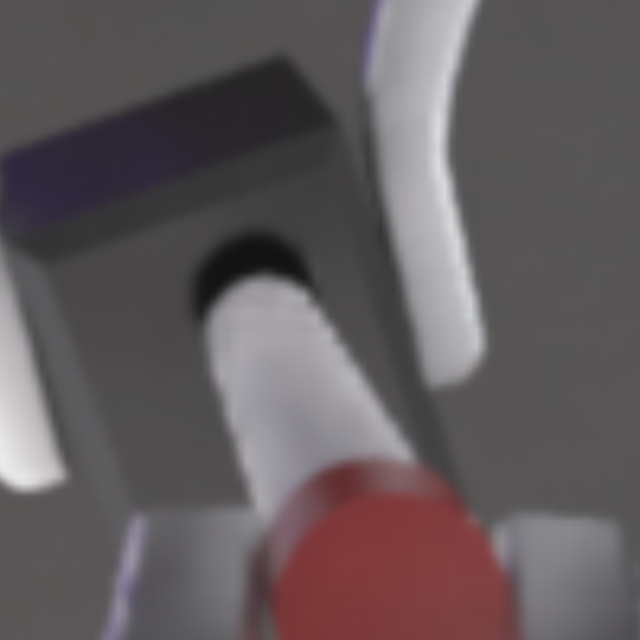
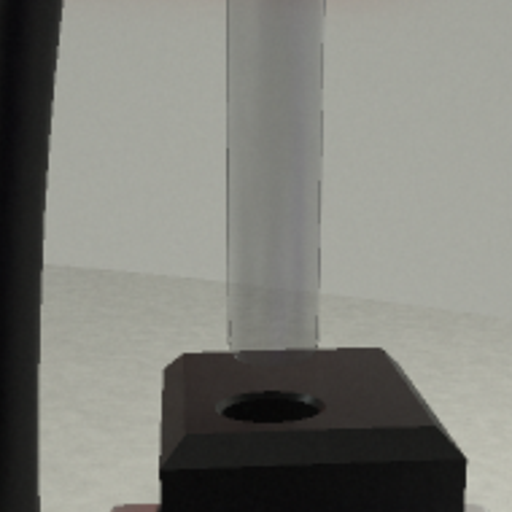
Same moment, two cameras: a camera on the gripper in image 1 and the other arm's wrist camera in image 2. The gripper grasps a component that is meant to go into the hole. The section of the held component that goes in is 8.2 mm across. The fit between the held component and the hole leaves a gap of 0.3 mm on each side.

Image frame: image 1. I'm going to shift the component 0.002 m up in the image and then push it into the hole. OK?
No. Tilt the component's back end 2 degrees right and 6 degrees down in the image, pivoting on its leading end. Then make that move, and slide it straight in.
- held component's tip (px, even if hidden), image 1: (264, 335)
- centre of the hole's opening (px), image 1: (255, 294)
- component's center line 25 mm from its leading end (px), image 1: (290, 389)
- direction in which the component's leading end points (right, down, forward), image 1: [-0.11, -0.26, 0.96]
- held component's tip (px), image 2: (273, 352)
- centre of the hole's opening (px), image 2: (270, 406)
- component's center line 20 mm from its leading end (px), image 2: (274, 134)
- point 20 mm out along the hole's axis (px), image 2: (268, 185)
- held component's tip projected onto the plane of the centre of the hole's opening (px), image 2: (273, 400)
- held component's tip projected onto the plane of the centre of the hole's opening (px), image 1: (258, 319)
